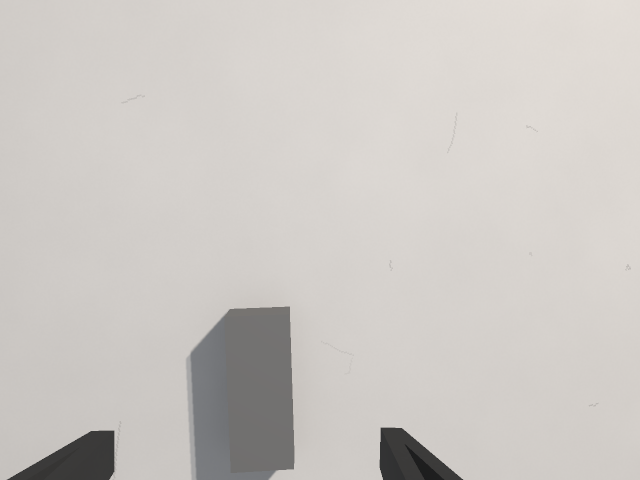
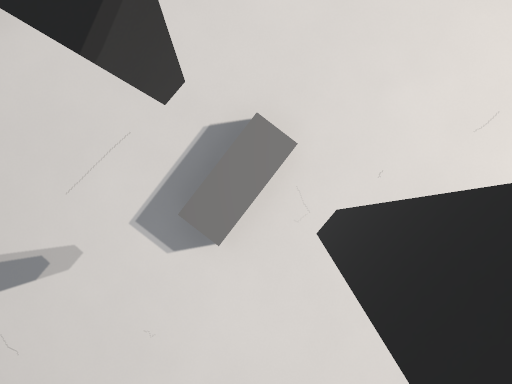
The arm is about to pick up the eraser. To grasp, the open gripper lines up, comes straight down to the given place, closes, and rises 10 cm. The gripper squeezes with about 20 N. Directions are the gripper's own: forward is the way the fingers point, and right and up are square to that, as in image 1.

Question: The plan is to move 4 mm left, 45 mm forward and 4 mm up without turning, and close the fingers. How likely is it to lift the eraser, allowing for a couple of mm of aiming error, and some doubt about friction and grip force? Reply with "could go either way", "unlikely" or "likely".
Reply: could go either way

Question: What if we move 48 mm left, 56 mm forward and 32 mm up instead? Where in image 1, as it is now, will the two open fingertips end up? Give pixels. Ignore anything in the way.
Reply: (44, 272) and (219, 274)

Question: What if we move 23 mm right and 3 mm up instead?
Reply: (217, 438) and (476, 435)

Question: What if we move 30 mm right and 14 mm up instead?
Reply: (249, 390) and (507, 389)
